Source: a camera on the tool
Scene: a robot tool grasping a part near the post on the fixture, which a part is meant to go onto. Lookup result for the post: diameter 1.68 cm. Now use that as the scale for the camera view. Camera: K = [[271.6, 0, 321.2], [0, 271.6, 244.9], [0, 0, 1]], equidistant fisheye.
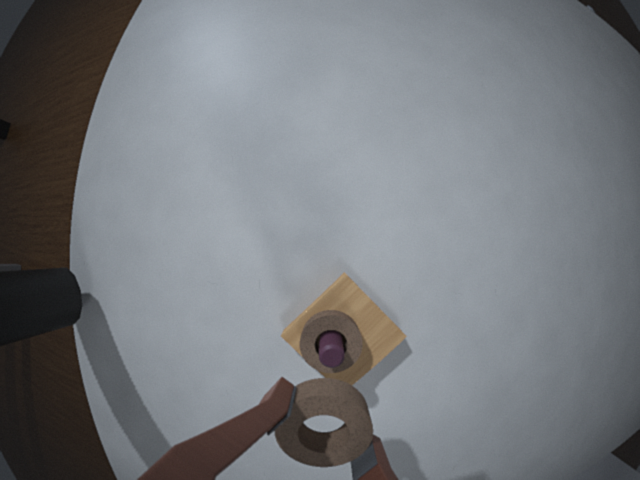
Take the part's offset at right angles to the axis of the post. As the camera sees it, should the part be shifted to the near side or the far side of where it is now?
the near side
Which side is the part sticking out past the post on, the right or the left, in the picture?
left
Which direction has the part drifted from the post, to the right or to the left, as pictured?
It has drifted to the left.
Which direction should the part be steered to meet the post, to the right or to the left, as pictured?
It should be steered to the right.
